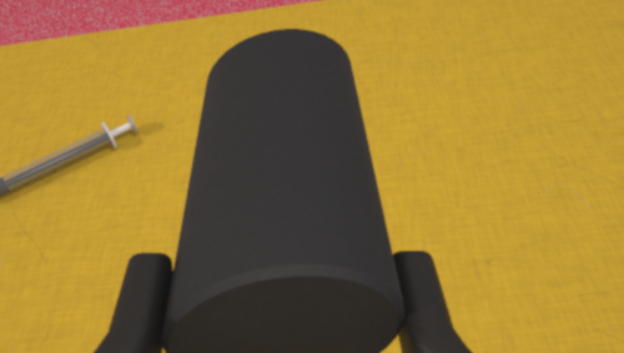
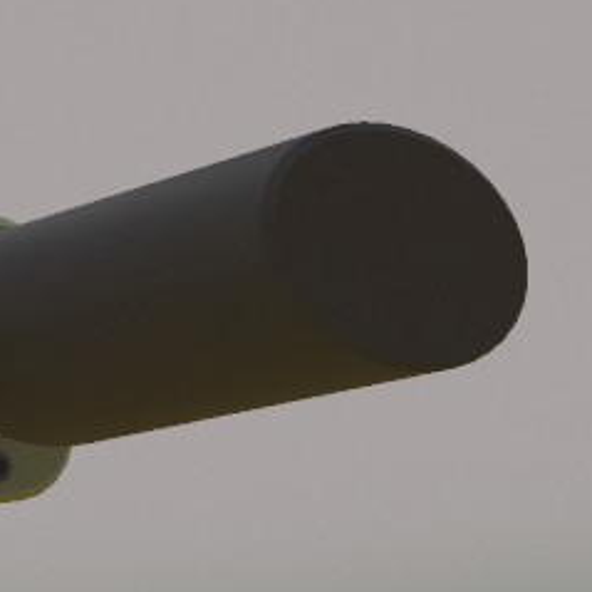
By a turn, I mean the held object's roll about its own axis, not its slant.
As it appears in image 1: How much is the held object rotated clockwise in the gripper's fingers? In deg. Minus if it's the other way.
-17

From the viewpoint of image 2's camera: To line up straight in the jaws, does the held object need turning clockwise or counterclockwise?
counterclockwise

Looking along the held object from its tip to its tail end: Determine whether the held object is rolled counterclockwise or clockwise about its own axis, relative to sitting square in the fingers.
clockwise

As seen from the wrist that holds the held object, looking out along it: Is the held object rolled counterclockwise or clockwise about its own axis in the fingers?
counterclockwise
